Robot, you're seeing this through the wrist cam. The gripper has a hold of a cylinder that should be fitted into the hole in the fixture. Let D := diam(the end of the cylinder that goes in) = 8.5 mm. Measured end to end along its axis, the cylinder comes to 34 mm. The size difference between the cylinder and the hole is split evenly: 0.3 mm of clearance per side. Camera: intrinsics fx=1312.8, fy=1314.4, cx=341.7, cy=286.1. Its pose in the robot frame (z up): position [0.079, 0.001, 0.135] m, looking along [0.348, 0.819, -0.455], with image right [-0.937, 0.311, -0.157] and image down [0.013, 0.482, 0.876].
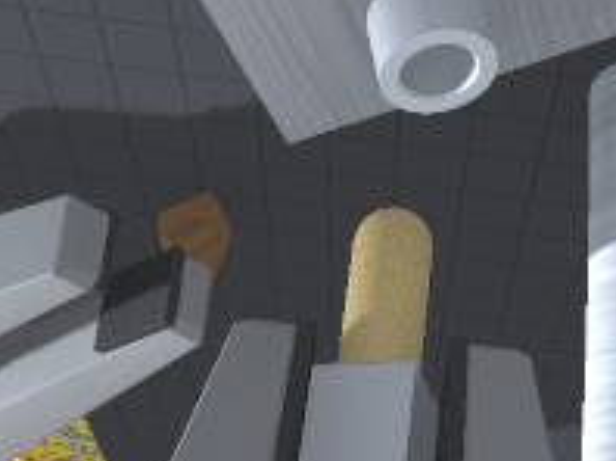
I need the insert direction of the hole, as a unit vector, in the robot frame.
[0.32, 0.00, -0.95]
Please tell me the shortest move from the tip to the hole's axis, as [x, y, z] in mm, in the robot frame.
[-7.7, 2.4, -2.6]
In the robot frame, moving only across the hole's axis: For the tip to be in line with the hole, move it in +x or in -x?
-x
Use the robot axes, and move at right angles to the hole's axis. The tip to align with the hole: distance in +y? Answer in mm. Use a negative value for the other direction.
2.4
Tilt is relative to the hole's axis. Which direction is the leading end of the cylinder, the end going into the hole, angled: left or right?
right
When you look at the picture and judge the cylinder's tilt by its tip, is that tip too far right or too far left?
The tip is too far right.
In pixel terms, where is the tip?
(396, 214)
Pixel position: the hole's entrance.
(438, 72)
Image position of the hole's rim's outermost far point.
(443, 97)
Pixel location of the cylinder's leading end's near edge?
(393, 204)
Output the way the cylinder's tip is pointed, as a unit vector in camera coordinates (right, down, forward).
[0.12, -0.85, 0.51]
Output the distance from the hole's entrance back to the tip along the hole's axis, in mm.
19.7 mm
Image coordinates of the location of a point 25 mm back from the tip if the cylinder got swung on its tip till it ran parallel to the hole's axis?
(438, 414)
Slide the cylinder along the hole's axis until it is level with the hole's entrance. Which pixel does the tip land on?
(368, 82)
